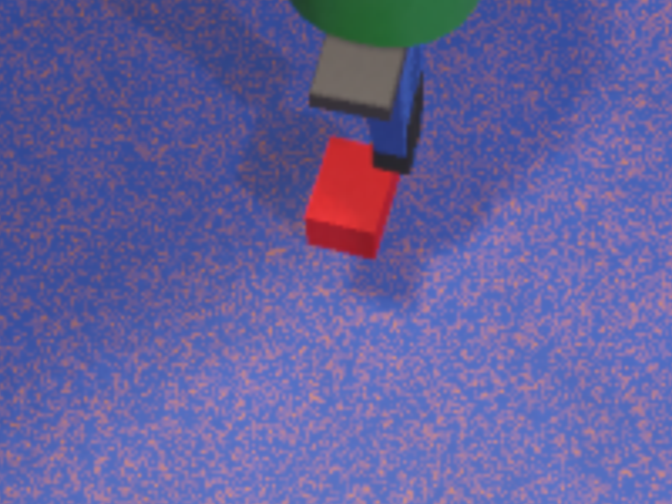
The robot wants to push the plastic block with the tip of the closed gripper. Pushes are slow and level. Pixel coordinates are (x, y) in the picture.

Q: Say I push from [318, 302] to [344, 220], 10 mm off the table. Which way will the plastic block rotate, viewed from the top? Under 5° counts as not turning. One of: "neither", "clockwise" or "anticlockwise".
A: neither
